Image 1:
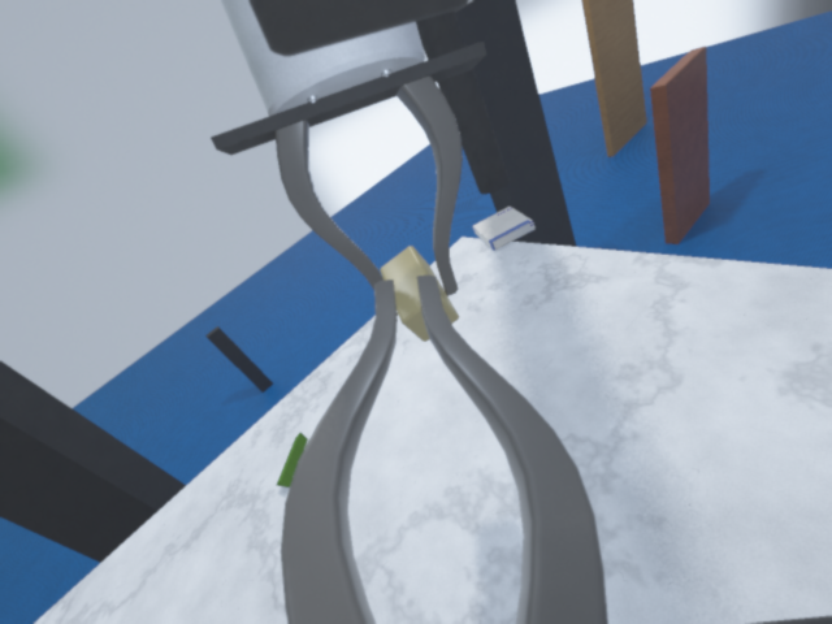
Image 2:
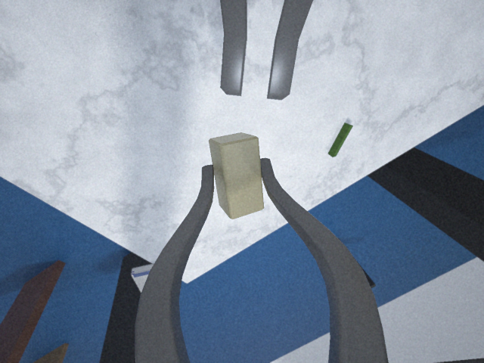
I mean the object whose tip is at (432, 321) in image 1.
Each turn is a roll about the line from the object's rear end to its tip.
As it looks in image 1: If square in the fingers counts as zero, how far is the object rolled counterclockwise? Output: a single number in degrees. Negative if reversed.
21

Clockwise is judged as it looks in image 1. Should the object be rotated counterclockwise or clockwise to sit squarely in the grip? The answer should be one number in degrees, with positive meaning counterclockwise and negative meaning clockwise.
-21

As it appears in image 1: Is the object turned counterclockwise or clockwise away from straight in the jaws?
Counterclockwise

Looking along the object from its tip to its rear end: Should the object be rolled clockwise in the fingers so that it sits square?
Yes
